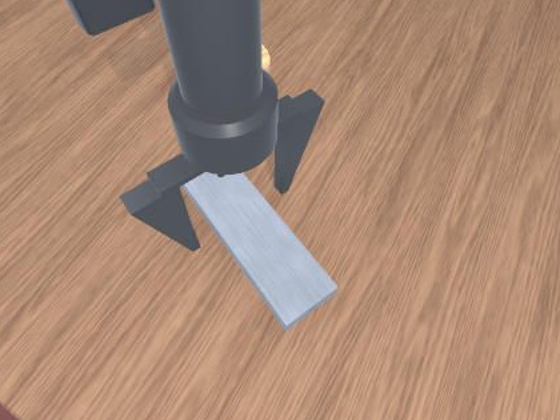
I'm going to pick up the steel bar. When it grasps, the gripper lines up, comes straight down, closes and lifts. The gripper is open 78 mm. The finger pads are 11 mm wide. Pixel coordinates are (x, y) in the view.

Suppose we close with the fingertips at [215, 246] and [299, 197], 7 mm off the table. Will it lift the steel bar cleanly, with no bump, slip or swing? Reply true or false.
true
